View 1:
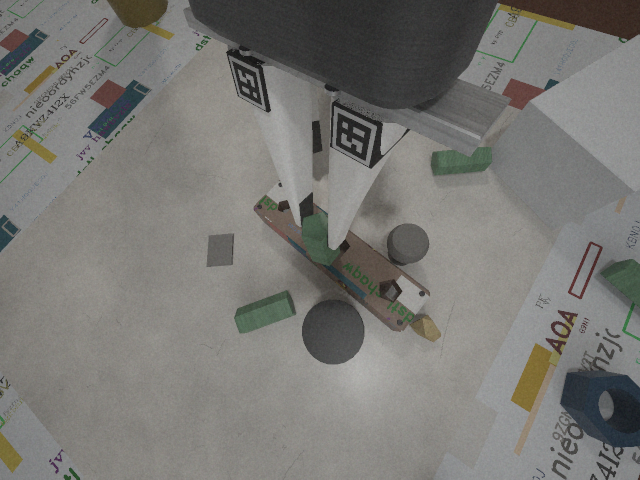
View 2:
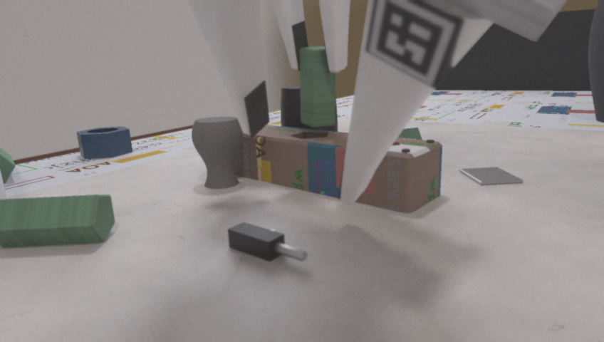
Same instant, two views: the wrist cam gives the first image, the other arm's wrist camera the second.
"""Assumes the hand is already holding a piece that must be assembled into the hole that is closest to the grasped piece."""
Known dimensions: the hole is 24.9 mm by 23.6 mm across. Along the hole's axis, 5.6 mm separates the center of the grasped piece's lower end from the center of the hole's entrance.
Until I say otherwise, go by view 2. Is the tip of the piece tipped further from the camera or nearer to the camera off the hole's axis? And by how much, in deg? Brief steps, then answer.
If it were straight, the piece would be seen about 81° from end-on
It's seen about 75° from end-on
Its tail end leans 81 - 75 = 6° nearer to the camera, so its tip points further from the camera
Answer: further, 6°
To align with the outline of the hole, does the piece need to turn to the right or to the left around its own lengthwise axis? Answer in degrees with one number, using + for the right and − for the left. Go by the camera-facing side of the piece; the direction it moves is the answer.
-3
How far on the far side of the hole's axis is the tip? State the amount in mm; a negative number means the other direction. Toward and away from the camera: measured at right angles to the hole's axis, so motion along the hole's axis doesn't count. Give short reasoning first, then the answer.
View 2: tip at [319, 123], hole at [310, 135]
View 1: tip at [325, 253], hole at [333, 245]
Let g be the gap along the axis, d the offset away from view 2's camera, and s the offset to the right in view 2
s ≈ 5.9 mm
In view 2 it looks 6.8 mm out along the axis: 0.98 g + 0.17 d = 6.8
In view 1 it looks -4.3 mm out along the axis: 0.28 g - 0.94 d + 0.2 s = -4.3
Solving: g = 5.6 mm, d = 7.5 mm
Answer: 7.5
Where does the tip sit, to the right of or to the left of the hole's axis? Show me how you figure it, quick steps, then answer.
Tip at [319, 123], hole at [310, 135]
Gap along the axis ≈ 5.6 mm
Pushed straight in, it lands at [319, 132]
Its miss has a component of 9.7 px to the right
Scale that way ≈ 1.65 px/mm
Offset = 9.7 / 1.65 = 5.9 mm
Answer: right
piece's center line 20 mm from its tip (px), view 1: [322, 242]
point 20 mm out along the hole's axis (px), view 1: [331, 237]
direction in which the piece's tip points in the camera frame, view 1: [0.13, 0.40, 0.91]
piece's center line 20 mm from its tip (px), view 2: [319, 90]
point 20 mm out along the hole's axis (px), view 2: [308, 101]
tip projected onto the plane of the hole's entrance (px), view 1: [325, 254]
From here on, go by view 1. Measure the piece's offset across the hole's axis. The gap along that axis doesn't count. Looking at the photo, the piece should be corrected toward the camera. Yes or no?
No
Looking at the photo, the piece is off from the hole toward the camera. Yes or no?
Yes
